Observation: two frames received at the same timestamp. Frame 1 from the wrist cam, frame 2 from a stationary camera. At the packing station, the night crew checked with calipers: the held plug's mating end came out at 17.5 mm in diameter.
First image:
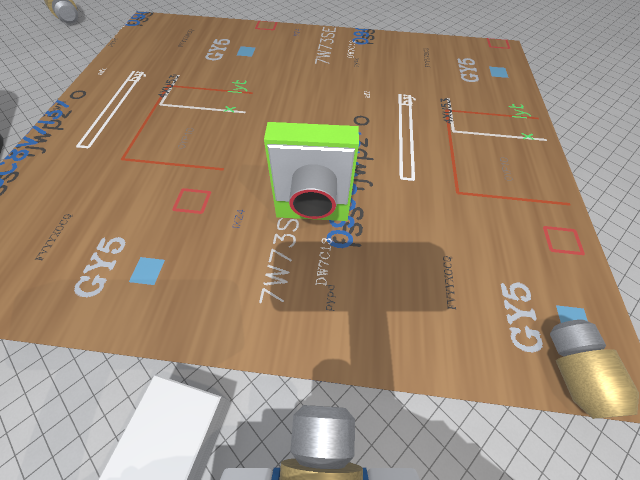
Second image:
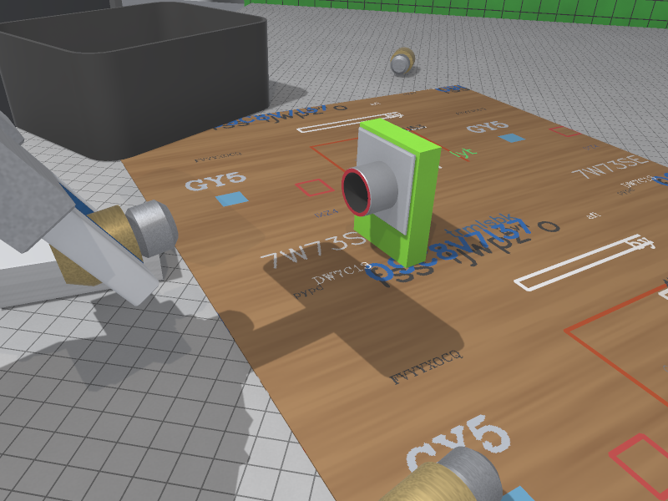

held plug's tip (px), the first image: (324, 406)
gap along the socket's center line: 84.8 mm
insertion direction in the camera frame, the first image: [0.05, -0.84, 0.54]
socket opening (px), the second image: (355, 192)
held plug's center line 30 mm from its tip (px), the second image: (80, 254)
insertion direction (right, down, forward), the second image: [0.83, -0.28, 0.49]
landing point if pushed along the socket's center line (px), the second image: (370, 169)
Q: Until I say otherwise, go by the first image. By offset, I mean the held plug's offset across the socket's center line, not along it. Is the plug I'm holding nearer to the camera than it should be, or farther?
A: It's nearer than it should be.
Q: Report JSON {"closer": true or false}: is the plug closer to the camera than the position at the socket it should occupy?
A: {"closer": true}
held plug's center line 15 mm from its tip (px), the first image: (321, 469)
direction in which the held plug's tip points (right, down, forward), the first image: [0.06, -0.90, 0.44]
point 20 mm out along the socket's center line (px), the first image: (309, 241)
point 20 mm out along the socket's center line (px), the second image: (317, 203)
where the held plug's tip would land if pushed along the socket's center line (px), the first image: (333, 184)
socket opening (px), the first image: (312, 204)
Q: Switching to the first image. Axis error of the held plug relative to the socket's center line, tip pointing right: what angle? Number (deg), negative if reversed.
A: 0
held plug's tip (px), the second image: (170, 221)
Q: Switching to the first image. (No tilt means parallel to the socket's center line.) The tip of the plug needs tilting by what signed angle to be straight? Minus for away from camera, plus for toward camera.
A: -6°
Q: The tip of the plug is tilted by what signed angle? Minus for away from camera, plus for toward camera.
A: +6°
